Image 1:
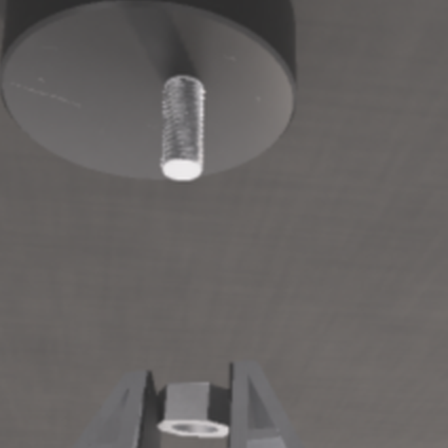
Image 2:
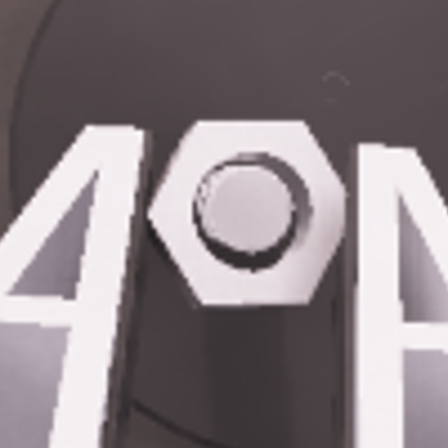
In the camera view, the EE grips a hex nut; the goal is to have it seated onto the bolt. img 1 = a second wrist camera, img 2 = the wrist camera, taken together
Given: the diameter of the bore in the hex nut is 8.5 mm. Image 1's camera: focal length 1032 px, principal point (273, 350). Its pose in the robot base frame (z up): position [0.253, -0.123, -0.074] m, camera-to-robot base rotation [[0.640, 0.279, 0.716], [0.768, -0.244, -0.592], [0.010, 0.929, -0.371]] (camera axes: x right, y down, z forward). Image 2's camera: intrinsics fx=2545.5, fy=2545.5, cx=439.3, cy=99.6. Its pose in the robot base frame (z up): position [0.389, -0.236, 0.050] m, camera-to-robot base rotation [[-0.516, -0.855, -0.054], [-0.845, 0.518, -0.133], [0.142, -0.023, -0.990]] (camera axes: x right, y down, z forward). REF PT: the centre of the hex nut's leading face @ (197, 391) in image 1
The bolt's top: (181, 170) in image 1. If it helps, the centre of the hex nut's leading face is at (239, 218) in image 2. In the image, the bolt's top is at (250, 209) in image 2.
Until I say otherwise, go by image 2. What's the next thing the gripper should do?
Tilt the hex nut's tail end 4.3 degrees left and 5.3 degrees down in the image, pivoting on its leading end. Shift the hex nut 4 mm right. Then push it straight on.
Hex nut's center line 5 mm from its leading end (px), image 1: (195, 418)
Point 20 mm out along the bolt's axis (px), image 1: (179, 261)
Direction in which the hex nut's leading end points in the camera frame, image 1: [0.05, -0.96, 0.27]
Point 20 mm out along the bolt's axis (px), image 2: (266, 213)
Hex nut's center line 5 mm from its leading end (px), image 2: (249, 213)
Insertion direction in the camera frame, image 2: [-0.14, 0.02, 0.99]
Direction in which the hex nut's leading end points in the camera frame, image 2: [-0.22, 0.11, 0.97]
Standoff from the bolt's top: 46 mm
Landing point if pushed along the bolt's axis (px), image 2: (206, 206)
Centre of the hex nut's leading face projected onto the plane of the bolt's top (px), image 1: (201, 169)
